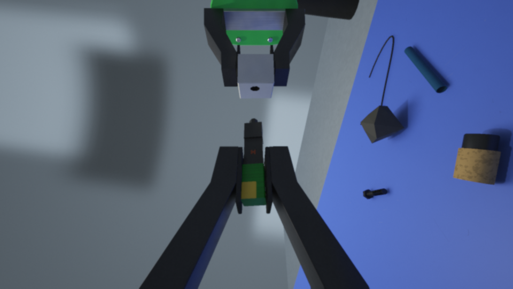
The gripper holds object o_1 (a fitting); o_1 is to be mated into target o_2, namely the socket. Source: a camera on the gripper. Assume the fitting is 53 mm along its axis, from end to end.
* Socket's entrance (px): (255, 88)
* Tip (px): (253, 120)
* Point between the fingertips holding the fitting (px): (253, 154)
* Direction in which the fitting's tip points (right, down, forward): [-0.01, -0.79, 0.61]
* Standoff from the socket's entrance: 24 mm
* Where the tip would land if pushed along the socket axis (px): (253, 86)
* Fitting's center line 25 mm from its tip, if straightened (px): (254, 159)
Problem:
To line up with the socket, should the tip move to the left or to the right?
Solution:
Right
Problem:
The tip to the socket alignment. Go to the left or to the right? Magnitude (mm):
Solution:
1 mm right
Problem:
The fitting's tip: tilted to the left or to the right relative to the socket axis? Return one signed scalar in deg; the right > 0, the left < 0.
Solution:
0
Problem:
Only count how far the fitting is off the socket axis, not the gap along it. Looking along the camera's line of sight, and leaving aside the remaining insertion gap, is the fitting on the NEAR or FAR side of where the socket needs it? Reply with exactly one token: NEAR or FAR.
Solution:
NEAR
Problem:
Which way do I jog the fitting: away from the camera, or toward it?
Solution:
away
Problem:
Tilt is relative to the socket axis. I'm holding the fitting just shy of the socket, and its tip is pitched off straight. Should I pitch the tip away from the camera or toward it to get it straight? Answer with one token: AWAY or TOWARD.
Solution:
TOWARD
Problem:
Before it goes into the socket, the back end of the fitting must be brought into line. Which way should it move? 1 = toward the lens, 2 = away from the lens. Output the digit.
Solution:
2
